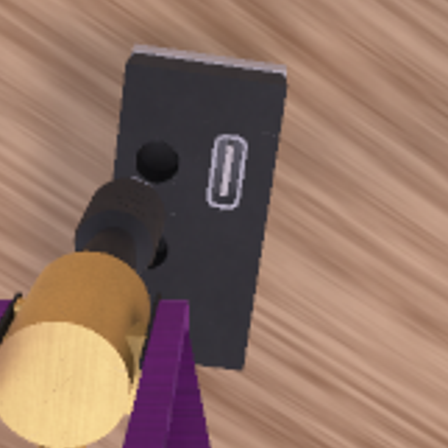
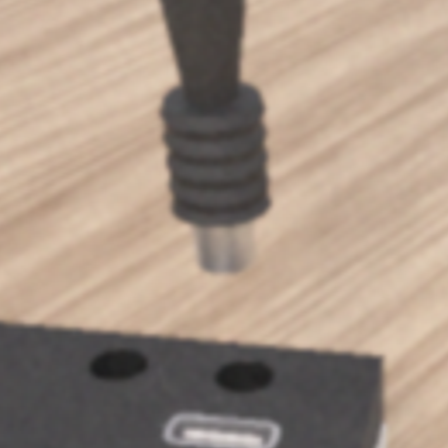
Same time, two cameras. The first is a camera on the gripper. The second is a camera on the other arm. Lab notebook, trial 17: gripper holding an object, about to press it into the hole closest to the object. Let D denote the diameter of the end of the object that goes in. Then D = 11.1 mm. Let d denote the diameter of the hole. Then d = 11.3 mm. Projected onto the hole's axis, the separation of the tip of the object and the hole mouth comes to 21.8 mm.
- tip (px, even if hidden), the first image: (133, 198)
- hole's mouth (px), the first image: (157, 162)
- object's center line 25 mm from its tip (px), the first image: (117, 239)
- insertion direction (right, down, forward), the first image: [-0.02, -0.25, 0.97]
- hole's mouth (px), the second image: (244, 375)
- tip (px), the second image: (226, 260)
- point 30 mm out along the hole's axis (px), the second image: (235, 228)
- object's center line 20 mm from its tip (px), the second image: (216, 151)
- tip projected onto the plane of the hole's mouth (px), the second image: (233, 364)
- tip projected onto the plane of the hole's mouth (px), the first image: (143, 171)
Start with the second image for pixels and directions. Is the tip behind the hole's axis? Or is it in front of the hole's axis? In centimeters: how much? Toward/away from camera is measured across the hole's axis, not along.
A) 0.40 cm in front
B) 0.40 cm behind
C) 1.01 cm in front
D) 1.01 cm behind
B
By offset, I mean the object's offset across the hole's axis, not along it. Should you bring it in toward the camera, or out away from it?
In toward the camera
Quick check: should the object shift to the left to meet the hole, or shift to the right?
It should shift to the right.
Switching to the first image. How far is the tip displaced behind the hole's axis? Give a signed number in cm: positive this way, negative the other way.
0.35
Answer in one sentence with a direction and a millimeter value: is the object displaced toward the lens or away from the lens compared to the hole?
It is displaced 3.5 mm away from the lens.
